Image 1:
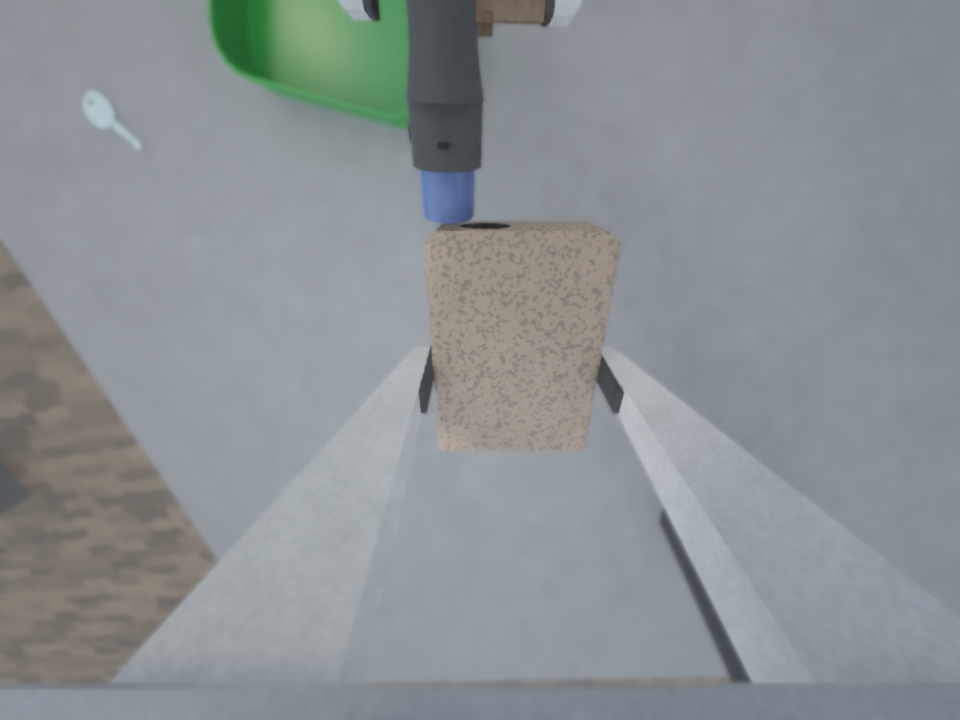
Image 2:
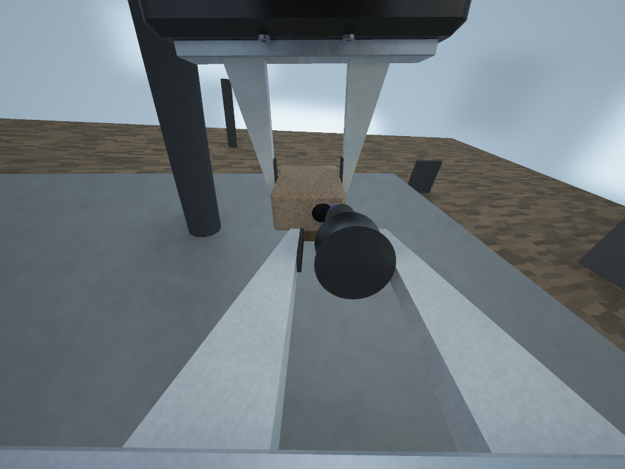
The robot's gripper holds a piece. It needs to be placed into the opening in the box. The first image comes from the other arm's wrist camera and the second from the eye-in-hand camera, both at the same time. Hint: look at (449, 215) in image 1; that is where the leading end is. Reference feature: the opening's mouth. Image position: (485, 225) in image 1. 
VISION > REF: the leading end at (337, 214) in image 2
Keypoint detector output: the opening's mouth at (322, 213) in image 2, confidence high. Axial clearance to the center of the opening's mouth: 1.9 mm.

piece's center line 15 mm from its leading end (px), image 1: (446, 124)
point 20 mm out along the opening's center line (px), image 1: (485, 102)
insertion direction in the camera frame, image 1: [0.00, 0.89, 0.46]
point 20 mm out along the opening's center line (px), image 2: (324, 234)
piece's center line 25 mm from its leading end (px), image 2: (343, 231)
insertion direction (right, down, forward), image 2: [-0.01, -0.52, 0.85]
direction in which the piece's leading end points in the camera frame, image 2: [0.01, -0.34, 0.94]
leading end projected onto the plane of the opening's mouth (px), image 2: (337, 212)
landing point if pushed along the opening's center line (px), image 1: (449, 226)
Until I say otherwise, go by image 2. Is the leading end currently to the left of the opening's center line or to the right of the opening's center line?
right
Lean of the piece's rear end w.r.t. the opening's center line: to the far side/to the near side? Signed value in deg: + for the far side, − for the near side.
-12
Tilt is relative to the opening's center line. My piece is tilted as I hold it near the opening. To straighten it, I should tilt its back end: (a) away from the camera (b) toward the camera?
a
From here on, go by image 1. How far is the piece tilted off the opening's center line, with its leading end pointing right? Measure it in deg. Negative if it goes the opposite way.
-1
